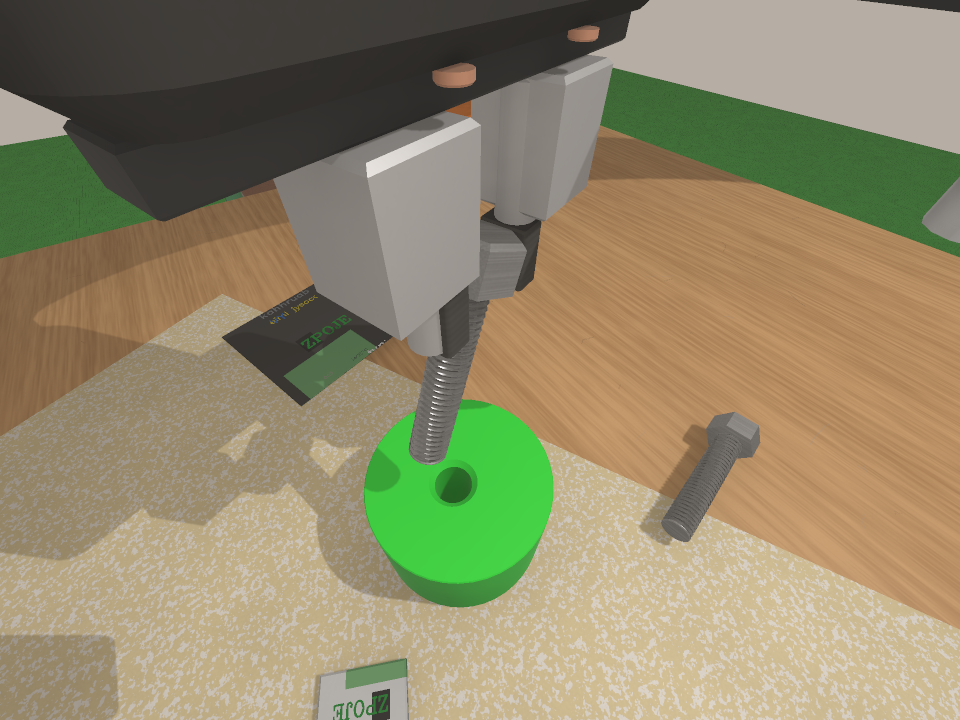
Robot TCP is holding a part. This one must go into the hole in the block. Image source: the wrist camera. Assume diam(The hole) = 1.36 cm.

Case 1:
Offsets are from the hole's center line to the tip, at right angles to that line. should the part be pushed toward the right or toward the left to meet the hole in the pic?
toward the right
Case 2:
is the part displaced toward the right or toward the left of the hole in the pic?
toward the left
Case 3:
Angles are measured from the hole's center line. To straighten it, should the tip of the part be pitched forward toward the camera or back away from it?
The tip should be pitched back away from the camera.
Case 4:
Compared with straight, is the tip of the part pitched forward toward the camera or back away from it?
The tip is pitched forward toward the camera.
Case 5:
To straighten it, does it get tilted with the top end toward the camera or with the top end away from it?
Top toward
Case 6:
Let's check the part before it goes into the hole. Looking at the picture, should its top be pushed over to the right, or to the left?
Left
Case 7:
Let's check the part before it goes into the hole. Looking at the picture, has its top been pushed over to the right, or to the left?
Right
